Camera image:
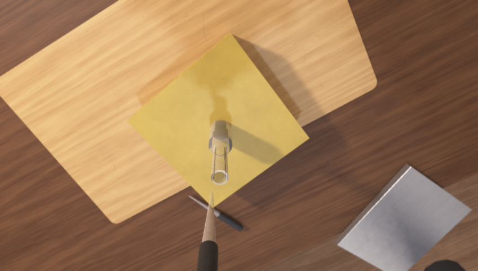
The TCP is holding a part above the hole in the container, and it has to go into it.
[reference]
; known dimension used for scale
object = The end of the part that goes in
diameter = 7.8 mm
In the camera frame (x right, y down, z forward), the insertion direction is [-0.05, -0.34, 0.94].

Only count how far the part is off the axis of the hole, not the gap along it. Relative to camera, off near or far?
Far
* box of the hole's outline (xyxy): [213, 171, 226, 183]
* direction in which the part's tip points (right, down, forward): [-0.06, -0.34, 0.94]
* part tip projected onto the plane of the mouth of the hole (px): [212, 184]
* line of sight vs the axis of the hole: 28.5°
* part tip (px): [212, 192]
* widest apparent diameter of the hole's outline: 13 px
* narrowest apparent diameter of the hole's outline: 12 px
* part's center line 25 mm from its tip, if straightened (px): [210, 214]
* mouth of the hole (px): [219, 177]
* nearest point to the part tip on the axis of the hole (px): [219, 185]

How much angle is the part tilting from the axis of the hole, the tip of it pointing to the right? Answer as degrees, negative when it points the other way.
-0.2
